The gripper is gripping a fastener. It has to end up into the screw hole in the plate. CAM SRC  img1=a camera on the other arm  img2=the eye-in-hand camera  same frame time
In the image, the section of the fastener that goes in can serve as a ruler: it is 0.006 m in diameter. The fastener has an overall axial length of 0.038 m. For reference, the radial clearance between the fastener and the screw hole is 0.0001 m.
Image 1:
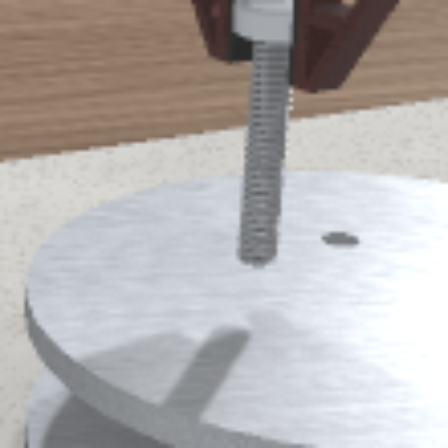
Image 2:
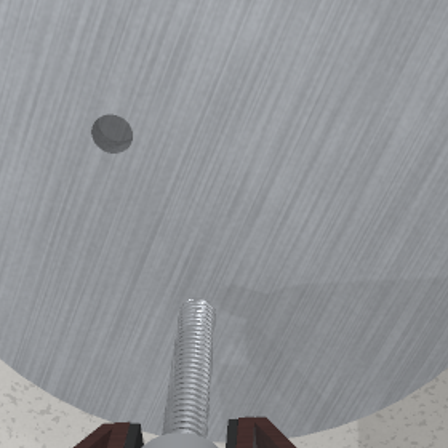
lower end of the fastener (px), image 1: (256, 258)
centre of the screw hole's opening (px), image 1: (340, 239)
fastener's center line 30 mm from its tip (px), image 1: (273, 56)
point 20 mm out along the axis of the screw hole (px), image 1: (354, 119)
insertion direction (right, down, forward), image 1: [-0.03, 0.86, 0.52]
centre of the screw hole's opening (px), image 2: (112, 134)
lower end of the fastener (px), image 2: (197, 312)
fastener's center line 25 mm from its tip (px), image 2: (186, 419)
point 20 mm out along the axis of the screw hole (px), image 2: (84, 188)
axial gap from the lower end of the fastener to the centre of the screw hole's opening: 6.9 mm
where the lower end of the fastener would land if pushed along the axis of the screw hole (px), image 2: (201, 289)
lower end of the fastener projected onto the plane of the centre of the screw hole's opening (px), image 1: (252, 301)

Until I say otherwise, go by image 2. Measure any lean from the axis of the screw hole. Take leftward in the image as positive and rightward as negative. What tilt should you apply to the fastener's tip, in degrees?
-2°

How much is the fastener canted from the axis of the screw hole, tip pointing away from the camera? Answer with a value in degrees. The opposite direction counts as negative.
-1

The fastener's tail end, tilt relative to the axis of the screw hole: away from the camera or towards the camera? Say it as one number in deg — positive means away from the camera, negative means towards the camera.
1

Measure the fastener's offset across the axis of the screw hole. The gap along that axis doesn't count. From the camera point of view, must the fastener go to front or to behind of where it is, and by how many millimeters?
To front, 22.3 mm

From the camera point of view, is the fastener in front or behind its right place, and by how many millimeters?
Behind, 22.3 mm

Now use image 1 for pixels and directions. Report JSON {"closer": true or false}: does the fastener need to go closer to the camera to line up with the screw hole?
{"closer": false}

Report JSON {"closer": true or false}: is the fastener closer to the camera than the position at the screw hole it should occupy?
{"closer": true}

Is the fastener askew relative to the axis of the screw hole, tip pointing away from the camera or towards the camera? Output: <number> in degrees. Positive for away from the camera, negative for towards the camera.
2
